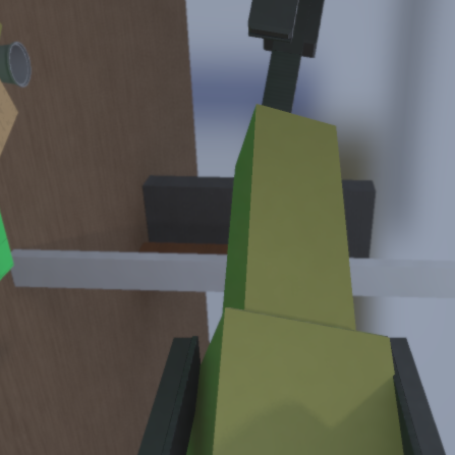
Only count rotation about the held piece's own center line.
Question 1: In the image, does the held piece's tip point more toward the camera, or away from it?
away
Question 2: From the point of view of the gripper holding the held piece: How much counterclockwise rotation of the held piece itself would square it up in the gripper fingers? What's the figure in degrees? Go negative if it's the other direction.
18
